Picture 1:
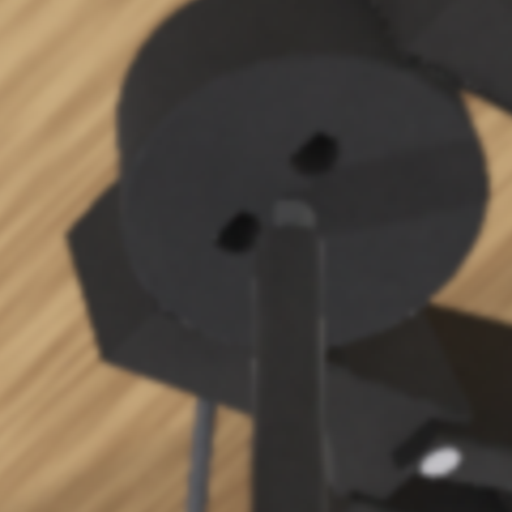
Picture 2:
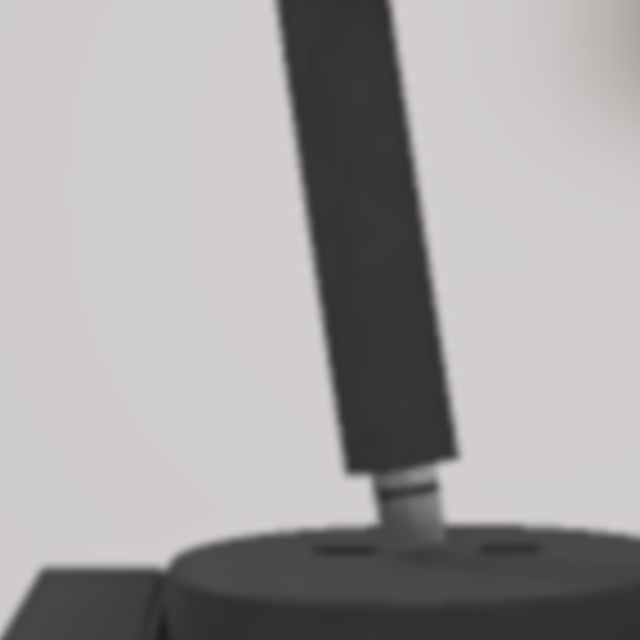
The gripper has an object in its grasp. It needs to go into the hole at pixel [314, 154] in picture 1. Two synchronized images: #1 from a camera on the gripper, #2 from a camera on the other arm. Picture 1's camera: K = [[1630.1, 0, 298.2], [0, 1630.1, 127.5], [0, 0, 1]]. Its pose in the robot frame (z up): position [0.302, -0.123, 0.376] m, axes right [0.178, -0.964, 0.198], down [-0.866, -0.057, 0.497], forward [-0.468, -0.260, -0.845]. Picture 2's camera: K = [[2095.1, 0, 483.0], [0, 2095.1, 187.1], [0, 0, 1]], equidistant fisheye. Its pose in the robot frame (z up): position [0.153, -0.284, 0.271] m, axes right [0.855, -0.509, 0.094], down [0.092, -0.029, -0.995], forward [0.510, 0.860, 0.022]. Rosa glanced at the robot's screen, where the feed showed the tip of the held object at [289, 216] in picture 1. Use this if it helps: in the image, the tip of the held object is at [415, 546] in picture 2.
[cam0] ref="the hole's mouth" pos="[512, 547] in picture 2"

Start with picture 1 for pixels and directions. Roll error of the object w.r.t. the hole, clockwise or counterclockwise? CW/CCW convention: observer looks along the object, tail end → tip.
Counterclockwise
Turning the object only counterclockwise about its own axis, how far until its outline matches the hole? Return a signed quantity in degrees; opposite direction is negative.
-43
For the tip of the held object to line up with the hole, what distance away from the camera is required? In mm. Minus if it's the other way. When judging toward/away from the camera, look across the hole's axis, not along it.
-6
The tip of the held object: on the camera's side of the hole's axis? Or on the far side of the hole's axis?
Far side
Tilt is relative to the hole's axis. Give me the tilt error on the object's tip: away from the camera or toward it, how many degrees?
Toward the camera, 3°
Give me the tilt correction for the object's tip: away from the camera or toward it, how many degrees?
Away from the camera, 3°
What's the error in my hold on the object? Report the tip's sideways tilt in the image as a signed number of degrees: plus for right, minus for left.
8°
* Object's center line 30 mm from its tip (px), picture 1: [288, 469]
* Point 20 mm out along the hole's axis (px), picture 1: [348, 294]
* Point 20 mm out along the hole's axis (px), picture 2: [510, 256]
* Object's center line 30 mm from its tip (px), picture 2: [348, 107]
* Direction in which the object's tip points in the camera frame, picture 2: [0.15, 0.99, -0.07]
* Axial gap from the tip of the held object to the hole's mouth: 1 mm
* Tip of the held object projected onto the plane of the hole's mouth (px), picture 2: [415, 554]
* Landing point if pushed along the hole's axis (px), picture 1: [288, 213]
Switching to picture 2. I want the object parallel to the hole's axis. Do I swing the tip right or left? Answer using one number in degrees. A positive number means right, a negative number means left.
-8
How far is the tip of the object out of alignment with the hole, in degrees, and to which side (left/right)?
8 degrees, right
